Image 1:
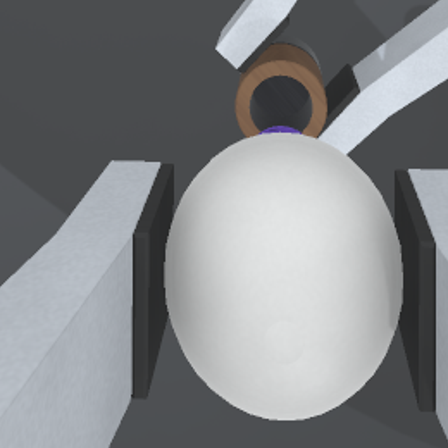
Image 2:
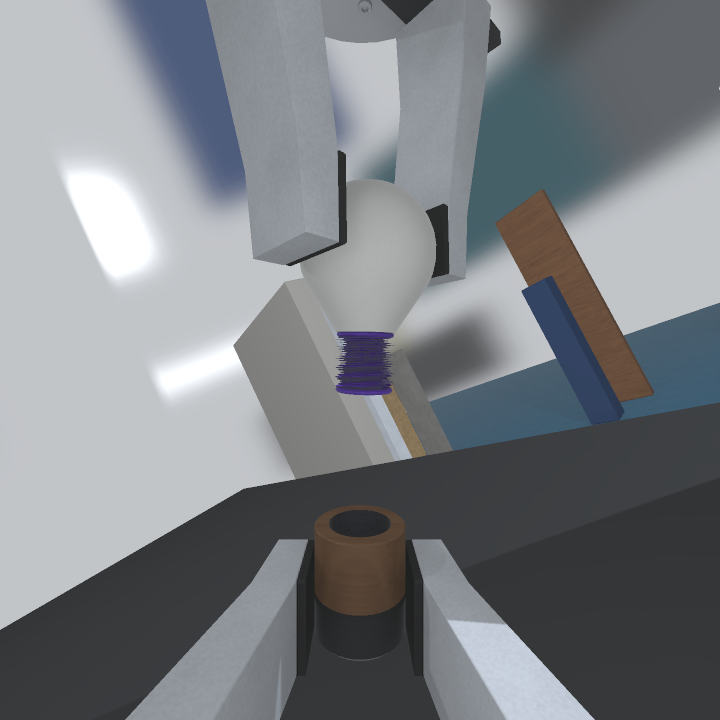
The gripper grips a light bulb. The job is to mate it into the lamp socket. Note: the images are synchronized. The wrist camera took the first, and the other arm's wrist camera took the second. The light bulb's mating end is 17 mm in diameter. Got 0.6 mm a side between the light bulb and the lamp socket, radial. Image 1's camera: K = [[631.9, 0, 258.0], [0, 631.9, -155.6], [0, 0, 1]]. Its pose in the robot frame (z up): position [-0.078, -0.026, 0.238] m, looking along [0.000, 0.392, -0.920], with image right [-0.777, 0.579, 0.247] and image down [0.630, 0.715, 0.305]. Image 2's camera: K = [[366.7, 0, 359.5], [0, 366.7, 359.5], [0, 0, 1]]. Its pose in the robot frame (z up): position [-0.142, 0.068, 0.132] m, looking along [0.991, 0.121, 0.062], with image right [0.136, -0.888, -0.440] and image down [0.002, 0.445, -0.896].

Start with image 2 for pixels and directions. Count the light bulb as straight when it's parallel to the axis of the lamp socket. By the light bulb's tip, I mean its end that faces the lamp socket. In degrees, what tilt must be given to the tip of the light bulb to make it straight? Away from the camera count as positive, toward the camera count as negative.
-2°

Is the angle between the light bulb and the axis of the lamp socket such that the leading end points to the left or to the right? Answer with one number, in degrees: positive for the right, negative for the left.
-1

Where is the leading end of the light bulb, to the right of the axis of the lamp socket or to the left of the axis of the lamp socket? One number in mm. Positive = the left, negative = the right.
-1.1

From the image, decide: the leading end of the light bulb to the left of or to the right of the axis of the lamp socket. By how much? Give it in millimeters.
1.1 mm right

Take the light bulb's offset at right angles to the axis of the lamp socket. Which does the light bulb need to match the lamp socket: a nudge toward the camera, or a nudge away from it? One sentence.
It needs a nudge away from the camera.

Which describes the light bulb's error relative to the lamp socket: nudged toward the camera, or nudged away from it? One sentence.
It's nudged toward the camera.
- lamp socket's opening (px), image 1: [281, 107]
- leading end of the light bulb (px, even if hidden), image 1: [280, 162]
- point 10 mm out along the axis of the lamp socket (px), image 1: [281, 121]
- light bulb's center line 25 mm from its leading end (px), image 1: [281, 217]
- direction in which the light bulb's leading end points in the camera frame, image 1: [0.03, 0.09, 1.00]
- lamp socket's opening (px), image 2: [360, 522]
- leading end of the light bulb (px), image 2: [363, 391]
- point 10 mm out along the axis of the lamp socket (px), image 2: [360, 488]
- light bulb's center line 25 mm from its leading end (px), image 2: [366, 304]
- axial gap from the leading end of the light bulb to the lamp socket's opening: 38.2 mm
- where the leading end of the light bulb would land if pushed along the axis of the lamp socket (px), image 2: [363, 524]
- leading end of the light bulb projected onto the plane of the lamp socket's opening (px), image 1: [281, 101]
